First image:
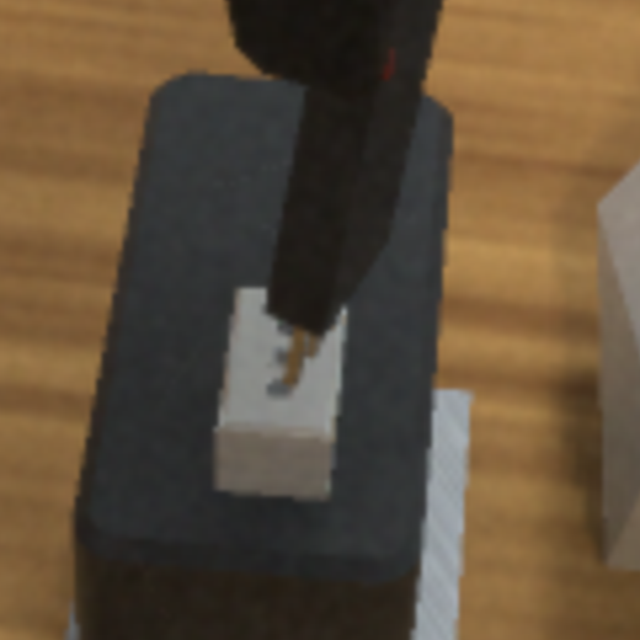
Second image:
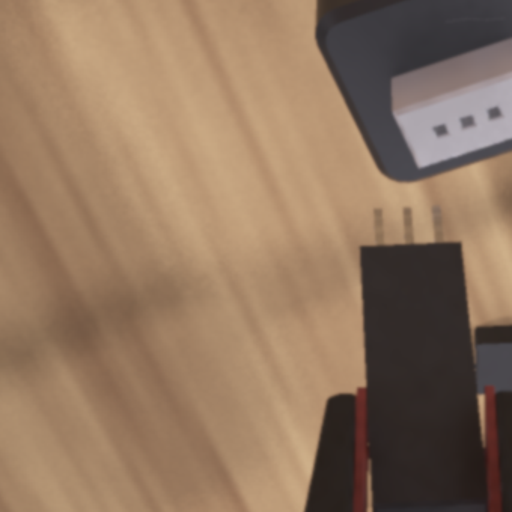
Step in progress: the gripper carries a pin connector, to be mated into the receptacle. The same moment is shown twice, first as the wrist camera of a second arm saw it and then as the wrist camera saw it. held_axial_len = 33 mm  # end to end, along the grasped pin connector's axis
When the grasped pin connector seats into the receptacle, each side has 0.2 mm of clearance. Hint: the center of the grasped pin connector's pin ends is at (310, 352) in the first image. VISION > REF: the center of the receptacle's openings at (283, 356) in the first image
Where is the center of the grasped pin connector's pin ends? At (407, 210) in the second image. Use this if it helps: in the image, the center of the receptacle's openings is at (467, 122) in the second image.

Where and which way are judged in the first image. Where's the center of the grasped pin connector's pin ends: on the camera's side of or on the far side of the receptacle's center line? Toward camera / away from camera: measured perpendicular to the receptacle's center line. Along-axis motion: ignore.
camera's side

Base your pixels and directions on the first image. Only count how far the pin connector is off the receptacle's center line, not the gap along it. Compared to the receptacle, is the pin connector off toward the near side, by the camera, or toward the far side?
Toward the near side, 7 mm.

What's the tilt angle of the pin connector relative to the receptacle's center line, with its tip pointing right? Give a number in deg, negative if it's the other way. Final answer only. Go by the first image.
-6.0

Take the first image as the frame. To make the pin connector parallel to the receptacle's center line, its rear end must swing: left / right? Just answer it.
left

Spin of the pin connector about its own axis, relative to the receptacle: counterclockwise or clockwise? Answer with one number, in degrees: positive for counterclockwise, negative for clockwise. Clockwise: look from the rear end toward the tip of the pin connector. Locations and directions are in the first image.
-20.0

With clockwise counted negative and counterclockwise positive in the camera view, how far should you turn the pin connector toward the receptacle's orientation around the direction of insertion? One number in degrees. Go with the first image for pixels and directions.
+20.0°

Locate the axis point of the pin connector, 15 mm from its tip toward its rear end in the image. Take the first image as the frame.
(352, 156)

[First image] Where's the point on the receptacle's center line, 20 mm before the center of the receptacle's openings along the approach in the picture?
(295, 100)

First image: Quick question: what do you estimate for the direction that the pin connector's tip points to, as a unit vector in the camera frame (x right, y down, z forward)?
[-0.14, 0.66, 0.74]

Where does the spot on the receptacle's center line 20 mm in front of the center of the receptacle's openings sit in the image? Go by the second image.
(478, 263)

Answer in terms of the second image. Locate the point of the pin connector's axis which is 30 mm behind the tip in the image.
(427, 481)

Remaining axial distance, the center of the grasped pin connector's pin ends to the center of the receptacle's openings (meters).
0.007 m

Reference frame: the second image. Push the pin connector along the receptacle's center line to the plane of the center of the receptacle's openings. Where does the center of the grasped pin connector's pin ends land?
(405, 160)

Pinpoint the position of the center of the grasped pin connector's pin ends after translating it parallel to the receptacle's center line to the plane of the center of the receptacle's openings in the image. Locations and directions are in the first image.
(305, 442)

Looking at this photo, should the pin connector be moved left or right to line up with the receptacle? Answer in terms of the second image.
It should be moved right.

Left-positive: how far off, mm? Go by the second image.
6 mm

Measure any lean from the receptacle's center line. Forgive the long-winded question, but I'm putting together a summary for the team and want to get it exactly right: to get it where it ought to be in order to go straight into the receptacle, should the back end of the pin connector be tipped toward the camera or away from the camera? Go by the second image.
Toward

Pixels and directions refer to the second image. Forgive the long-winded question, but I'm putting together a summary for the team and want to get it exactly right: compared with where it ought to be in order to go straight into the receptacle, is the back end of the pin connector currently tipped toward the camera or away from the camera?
Away
